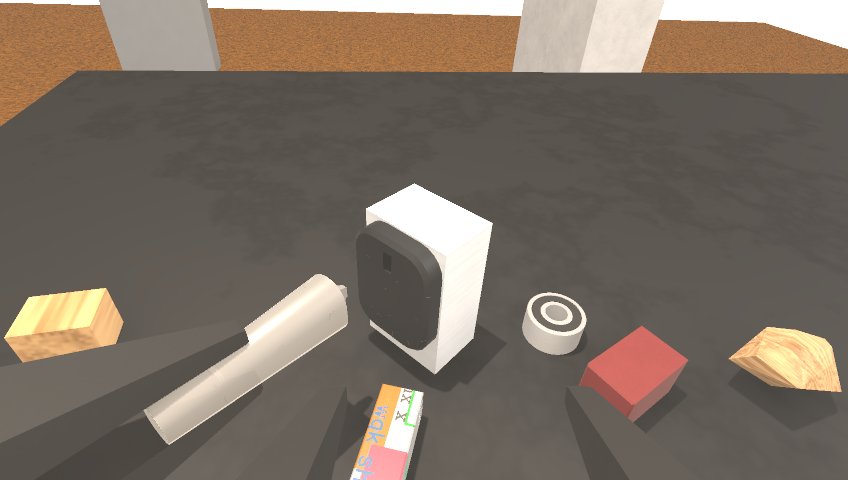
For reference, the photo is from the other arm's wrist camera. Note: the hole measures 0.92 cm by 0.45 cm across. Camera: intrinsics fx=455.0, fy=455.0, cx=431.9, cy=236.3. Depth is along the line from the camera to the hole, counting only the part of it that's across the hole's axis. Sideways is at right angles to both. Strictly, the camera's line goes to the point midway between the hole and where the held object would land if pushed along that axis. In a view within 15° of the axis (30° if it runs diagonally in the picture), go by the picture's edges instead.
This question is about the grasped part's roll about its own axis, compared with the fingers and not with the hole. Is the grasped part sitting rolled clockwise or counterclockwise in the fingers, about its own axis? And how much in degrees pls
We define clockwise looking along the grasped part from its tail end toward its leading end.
0°

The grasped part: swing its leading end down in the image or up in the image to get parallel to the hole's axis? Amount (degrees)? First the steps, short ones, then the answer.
Leading end at (345, 290)
50 mm back along its center line: (219, 379)
If it were straight, that would be at (214, 374)
The difference has a component of 6.9 px down in the image
At about 3.39 px/mm, that's 6.9 / 3.39 = 2.0 mm
Its tail end leans asin(2.0 / 50) = 2° that way, so its leading end points up in the image
So: down, 2°

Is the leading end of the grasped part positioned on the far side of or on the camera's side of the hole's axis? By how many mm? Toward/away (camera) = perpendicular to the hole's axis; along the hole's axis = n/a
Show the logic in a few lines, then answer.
Leading end at (345, 290), hole at (387, 263)
Gap along the axis ≈ 21.4 mm
Pushed straight in, it lands at (387, 263)
Its miss has a component of 0.1 px away from the camera
Scale that way ≈ 1.36 px/mm
Offset = 0.1 / 1.36 = 0.1 mm
So: far side, 0.1 mm

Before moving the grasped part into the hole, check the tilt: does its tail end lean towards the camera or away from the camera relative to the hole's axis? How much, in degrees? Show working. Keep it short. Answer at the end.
If it were straight, the grasped part would be seen about 64° from end-on
It's seen about 62° from end-on
Its tail end leans 64 - 62 = 2° towards the camera, so its leading end points away from the camera
So: towards, 2°

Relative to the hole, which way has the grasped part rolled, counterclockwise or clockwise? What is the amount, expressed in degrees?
counterclockwise, 2°
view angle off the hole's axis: 58°
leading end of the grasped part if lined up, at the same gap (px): (345, 290)
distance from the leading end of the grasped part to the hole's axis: 0.1 mm
